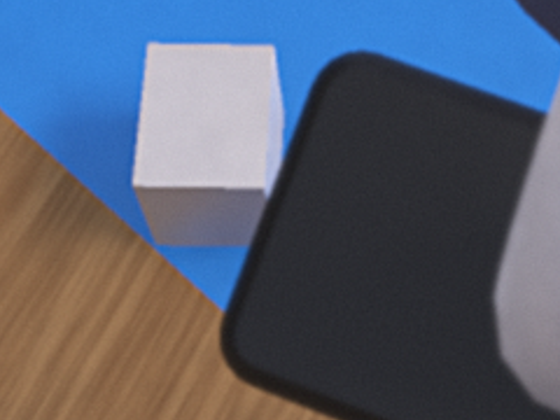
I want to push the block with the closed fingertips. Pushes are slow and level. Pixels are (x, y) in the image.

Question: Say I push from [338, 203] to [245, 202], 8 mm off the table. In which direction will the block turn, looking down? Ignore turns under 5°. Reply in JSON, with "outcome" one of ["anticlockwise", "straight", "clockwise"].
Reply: {"outcome": "clockwise"}
